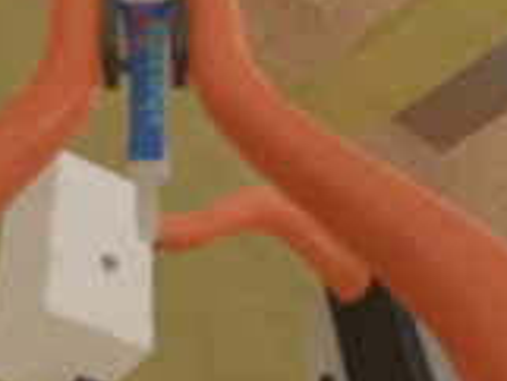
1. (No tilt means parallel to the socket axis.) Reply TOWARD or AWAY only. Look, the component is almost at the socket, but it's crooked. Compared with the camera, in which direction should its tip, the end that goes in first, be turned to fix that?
TOWARD
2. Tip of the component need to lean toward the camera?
Yes
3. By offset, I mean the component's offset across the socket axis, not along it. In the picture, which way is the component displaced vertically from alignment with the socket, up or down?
Down
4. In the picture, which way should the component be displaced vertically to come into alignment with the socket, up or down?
Up
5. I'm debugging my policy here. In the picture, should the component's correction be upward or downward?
Upward
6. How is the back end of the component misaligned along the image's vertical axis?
Tilted up
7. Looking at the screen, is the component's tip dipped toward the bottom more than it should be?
Yes
